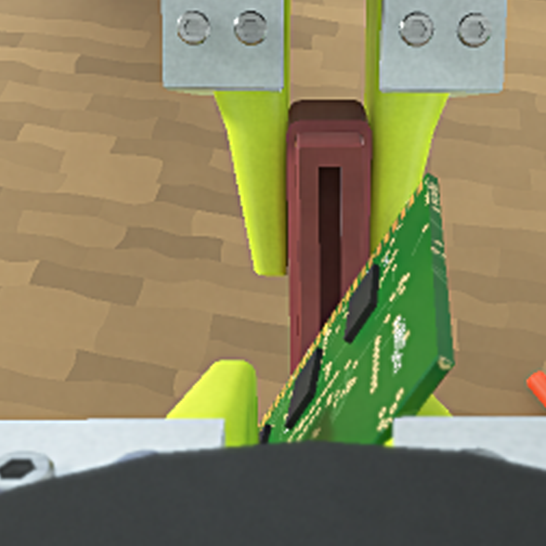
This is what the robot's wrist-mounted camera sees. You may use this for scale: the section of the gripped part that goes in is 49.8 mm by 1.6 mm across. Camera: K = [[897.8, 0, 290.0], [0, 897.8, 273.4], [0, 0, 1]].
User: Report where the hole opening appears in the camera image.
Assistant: x=330, y=329

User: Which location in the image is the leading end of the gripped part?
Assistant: x=335, y=319

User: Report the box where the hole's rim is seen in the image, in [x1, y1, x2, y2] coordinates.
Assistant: [318, 166, 342, 470]

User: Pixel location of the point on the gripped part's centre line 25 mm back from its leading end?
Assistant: x=318, y=414

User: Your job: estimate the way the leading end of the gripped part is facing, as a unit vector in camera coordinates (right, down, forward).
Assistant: [0.12, -0.39, 0.91]

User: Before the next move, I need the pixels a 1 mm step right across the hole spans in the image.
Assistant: 6.6

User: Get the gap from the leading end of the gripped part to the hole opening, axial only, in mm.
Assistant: 9 mm

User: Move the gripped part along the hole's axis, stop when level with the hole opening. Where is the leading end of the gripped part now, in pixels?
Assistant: x=333, y=294

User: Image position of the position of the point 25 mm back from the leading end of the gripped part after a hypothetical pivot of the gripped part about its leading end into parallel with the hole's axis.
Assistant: x=342, y=414

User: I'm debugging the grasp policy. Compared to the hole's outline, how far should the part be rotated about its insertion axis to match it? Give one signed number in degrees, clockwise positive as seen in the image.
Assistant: -30°

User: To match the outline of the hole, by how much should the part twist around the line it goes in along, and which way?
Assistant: Anticlockwise, 30°.

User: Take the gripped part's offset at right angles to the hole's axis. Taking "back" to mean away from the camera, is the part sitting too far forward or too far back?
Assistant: too far forward

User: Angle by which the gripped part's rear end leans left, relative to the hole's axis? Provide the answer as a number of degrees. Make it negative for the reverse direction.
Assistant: 6

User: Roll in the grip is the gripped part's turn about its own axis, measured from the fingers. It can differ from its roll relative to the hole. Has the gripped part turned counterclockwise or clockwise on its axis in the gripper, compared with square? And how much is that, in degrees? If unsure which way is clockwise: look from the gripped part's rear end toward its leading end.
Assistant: Clockwise, 30°
